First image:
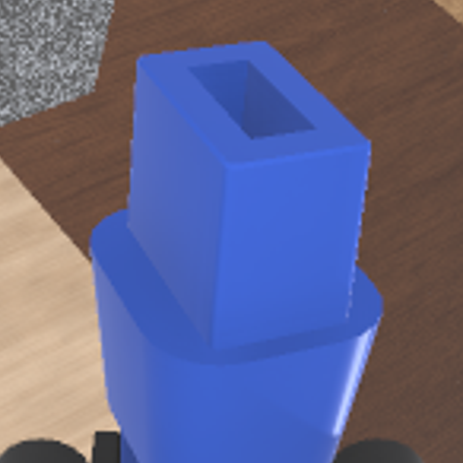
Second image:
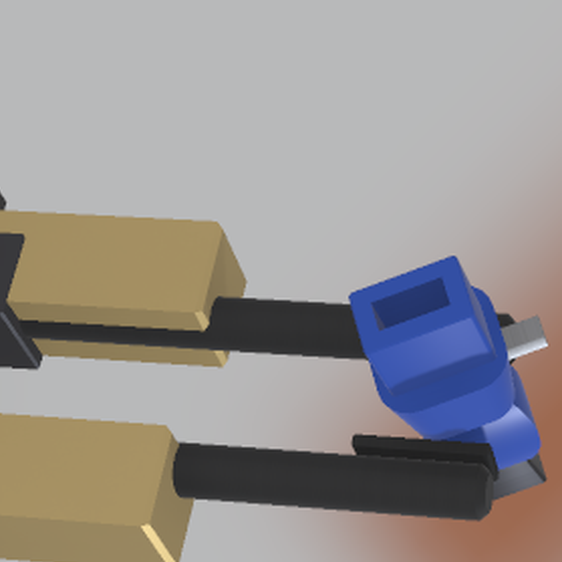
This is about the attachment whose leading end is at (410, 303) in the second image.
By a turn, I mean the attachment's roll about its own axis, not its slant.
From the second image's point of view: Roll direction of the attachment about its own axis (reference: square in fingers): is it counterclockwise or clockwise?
Counterclockwise
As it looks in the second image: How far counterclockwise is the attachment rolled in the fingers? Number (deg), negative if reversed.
24
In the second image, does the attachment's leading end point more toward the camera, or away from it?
Toward
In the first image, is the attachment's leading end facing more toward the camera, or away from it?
Toward
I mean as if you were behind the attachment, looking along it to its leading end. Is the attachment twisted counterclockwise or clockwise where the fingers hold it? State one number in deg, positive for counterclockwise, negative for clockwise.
-24
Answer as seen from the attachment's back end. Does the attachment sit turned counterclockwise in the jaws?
No
